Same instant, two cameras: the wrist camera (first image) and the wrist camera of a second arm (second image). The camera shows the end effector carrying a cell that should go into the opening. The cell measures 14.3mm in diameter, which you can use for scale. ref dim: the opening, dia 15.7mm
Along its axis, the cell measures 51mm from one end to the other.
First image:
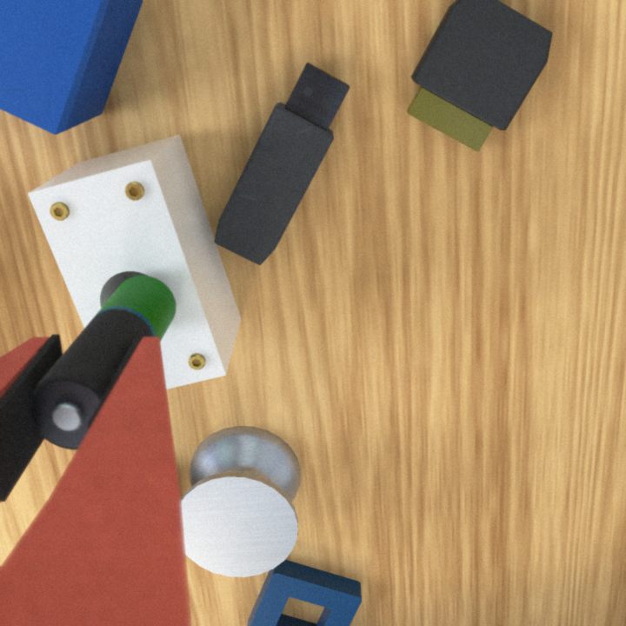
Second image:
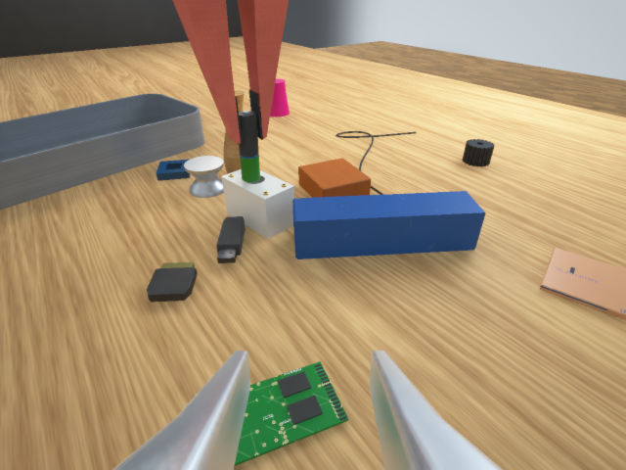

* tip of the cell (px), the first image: (145, 304)
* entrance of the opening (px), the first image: (133, 302)
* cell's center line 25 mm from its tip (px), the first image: (113, 350)
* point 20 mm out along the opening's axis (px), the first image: (110, 338)
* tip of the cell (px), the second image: (251, 178)
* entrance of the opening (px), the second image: (255, 179)
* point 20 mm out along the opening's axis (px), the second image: (252, 155)
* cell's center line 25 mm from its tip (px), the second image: (248, 147)
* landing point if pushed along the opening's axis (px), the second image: (251, 180)
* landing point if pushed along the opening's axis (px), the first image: (147, 301)

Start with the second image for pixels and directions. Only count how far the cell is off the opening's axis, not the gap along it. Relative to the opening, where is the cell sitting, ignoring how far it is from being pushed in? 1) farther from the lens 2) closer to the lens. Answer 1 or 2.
2

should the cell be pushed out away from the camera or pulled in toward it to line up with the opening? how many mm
pushed out away from the camera, 1.6 mm

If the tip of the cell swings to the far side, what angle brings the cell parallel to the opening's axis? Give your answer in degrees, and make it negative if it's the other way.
+1

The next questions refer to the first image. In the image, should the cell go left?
Yes

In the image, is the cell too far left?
No
